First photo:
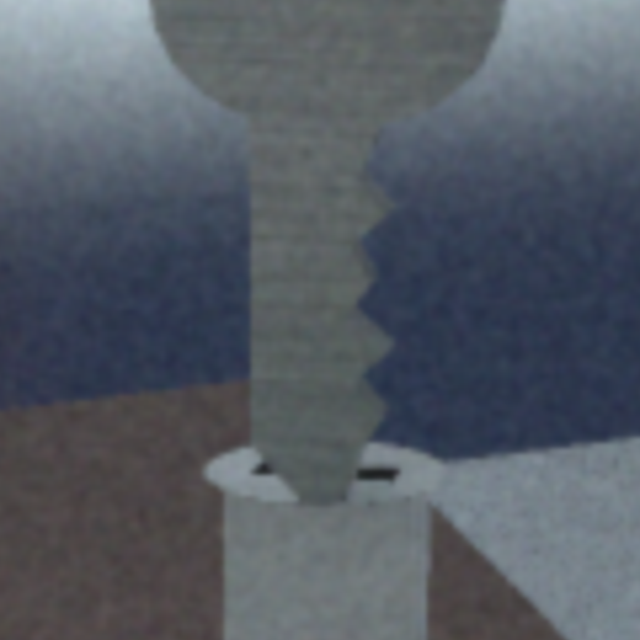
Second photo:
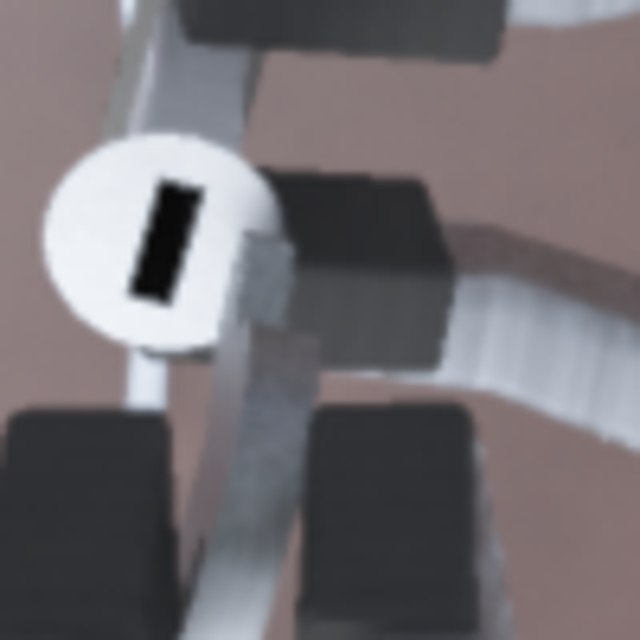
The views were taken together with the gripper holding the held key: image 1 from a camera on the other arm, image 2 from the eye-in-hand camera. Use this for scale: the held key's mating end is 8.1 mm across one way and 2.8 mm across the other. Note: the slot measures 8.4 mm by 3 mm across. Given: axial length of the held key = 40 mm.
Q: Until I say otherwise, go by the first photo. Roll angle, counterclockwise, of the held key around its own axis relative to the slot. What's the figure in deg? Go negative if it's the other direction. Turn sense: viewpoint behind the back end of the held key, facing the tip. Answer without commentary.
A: 0
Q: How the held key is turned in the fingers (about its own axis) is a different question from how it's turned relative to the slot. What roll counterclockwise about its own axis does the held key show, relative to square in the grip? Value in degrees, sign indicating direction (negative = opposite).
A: -17
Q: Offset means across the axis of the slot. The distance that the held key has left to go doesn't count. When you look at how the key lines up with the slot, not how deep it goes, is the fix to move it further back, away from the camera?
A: Yes
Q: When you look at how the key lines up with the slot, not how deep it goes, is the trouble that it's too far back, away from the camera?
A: No
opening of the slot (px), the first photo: (327, 471)
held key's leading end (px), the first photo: (326, 495)
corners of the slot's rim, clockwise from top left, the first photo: (261, 461), (401, 469), (393, 482), (251, 474)
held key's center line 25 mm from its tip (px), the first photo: (327, 49)
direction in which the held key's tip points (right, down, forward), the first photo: [-0.02, 0.95, 0.32]
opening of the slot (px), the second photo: (165, 242)
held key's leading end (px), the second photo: (259, 253)
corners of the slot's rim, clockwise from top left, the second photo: (158, 174), (207, 187), (172, 309), (123, 297)
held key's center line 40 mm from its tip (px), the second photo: (227, 618)
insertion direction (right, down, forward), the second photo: [0.01, -0.47, 0.88]
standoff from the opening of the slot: 0.2 mm
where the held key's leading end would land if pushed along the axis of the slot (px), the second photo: (259, 251)
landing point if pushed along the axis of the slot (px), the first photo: (326, 498)
